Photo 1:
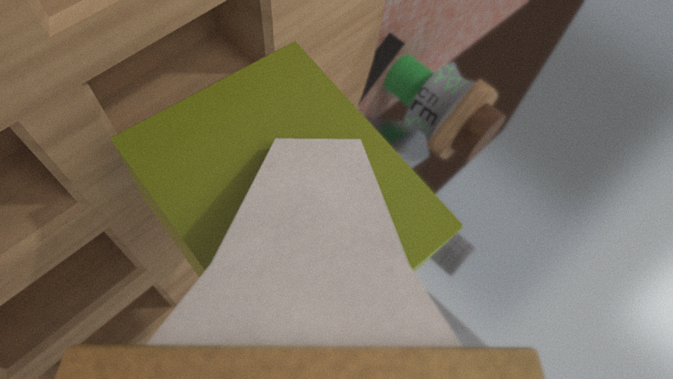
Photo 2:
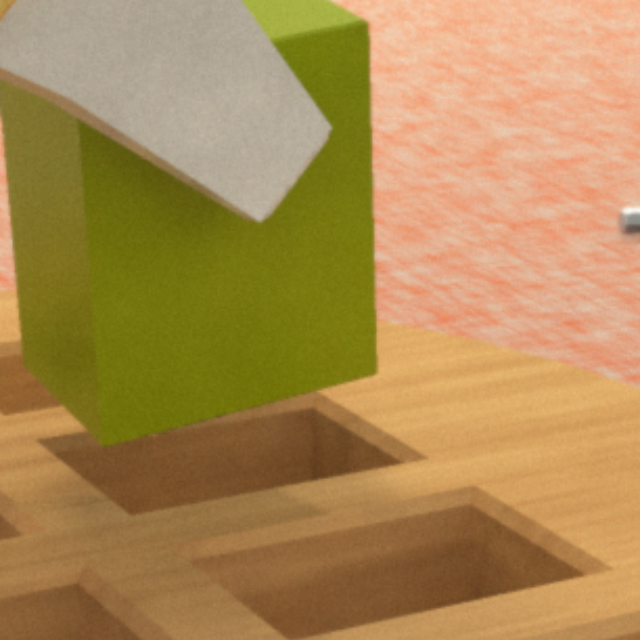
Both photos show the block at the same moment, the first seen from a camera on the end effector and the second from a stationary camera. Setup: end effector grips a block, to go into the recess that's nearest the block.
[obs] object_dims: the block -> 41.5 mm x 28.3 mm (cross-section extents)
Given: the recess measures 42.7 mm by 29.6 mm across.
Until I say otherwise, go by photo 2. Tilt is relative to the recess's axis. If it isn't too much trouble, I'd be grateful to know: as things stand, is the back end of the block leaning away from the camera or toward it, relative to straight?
Toward
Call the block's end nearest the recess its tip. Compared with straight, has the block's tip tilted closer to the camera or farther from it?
Farther from the camera.
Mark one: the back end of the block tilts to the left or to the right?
left
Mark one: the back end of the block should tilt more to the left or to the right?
right
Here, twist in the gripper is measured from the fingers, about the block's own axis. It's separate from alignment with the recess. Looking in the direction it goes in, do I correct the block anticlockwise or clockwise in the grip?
clockwise
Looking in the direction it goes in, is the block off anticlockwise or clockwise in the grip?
anticlockwise
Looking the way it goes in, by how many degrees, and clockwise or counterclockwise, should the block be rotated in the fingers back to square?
It should be rotated 5° clockwise back to square.
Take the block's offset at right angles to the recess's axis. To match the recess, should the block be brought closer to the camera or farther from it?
Farther
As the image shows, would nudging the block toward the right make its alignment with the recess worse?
No
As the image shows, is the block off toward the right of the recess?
No
